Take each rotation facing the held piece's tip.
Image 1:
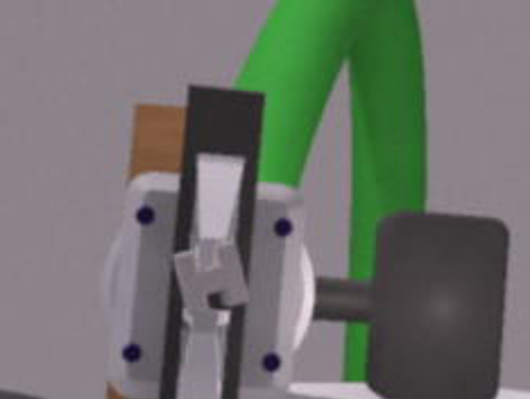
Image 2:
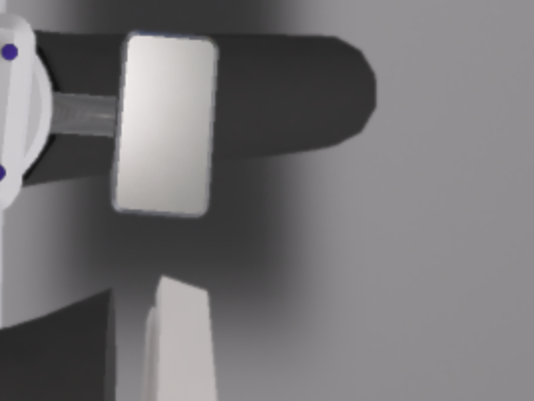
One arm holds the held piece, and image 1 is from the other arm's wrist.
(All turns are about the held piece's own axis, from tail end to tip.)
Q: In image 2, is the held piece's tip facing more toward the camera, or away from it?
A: away
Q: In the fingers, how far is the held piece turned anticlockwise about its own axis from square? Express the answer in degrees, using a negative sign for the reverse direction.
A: 19
